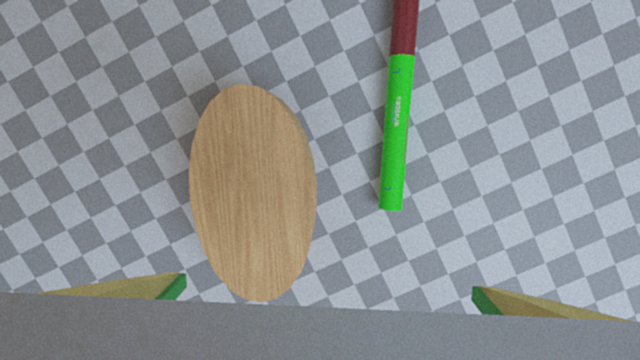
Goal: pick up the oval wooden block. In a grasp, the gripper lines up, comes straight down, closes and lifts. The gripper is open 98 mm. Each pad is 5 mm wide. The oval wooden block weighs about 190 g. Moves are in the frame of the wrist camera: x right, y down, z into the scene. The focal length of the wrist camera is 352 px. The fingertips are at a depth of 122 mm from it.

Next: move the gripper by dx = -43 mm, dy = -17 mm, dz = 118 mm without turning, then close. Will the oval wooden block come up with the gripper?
Yes.
